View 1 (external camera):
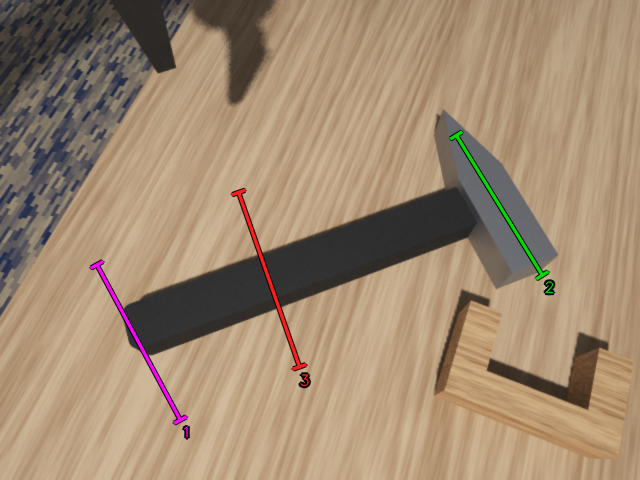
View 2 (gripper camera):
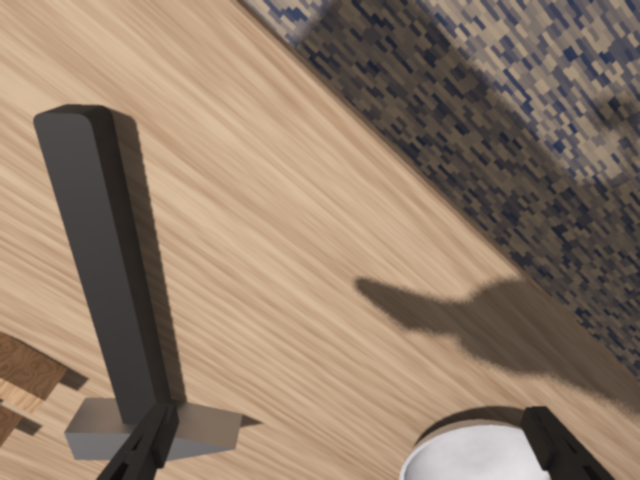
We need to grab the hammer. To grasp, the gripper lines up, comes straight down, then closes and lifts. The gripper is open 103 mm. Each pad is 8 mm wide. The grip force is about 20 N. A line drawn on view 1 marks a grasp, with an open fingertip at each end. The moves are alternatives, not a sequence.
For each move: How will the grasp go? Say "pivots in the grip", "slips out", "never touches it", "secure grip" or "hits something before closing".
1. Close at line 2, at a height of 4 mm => slips out
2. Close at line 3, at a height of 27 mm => never touches it
